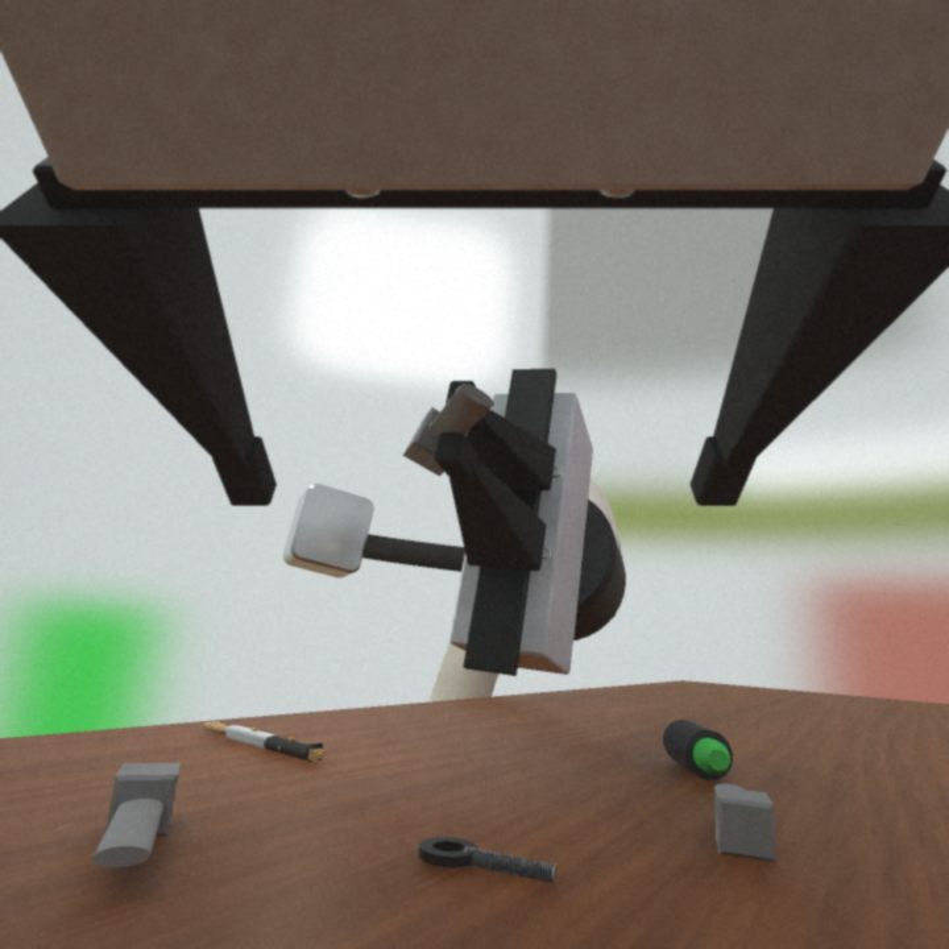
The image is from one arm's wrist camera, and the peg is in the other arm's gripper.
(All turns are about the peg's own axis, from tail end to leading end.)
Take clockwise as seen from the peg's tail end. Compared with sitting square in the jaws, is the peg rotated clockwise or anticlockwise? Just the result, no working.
anticlockwise
